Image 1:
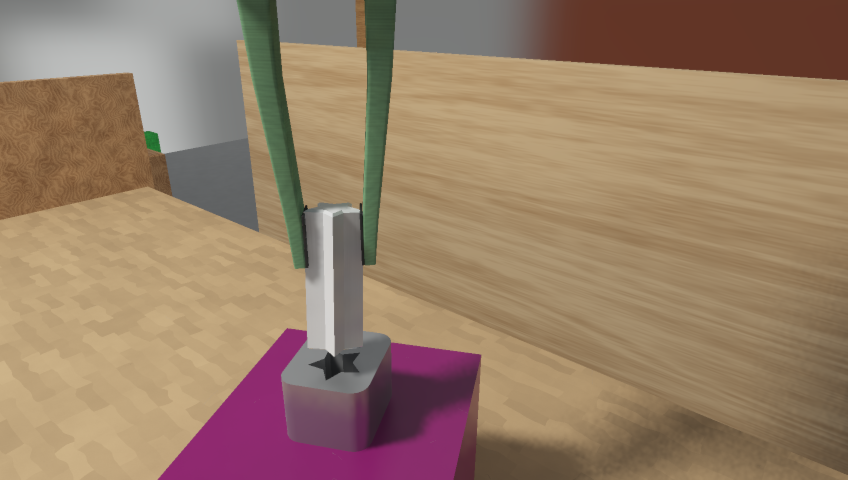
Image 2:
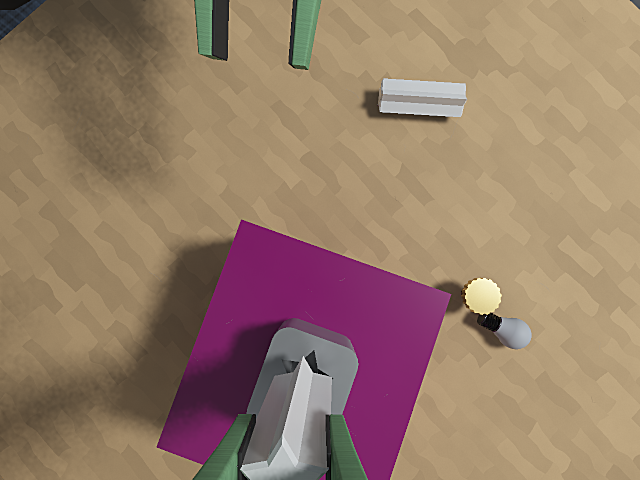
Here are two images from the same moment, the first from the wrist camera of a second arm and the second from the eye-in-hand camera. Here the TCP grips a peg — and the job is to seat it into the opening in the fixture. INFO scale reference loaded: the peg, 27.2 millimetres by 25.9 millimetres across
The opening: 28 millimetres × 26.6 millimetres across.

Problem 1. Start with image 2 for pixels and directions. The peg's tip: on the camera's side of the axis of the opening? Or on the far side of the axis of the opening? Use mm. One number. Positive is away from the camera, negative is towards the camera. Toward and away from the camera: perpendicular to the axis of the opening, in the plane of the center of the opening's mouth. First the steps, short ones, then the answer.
Image 2: leading end at (303, 384), opening at (304, 377)
Image 1: leading end at (335, 345), opening at (336, 363)
Let g be the gap along the axis, d the offset away from image 2's camera, and s the offset to the right in image 2
s ≈ 0.0 mm
In image 2 it looks 3.2 mm out along the axis: 0.27 g + 0.96 d = 3.2
In image 1 it looks 9.1 mm out along the axis: 0.82 g + 0.56 d + 0.12 s = 9.1
Solving: g = 10.9 mm, d = 0.3 mm
=> +0.3
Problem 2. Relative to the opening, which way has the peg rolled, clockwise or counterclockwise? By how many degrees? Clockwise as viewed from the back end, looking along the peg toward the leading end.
19° counterclockwise
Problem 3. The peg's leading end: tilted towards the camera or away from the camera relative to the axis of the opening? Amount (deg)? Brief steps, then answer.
If it were straight, the peg would be seen about 17° from end-on
It's seen about 23° from end-on
Its back end leans 23 - 17 = 6° away from the camera, so its leading end points towards the camera
=> 6° towards
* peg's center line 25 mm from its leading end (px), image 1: (335, 299)
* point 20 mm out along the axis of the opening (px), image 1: (334, 329)
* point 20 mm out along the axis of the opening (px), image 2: (302, 390)
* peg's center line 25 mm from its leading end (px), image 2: (298, 409)
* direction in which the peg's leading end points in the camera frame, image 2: [0.04, -0.03, 1.00]
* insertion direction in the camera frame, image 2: [0.00, 0.07, 1.00]
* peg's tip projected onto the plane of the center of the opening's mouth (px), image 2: (304, 378)
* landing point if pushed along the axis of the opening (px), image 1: (336, 363)
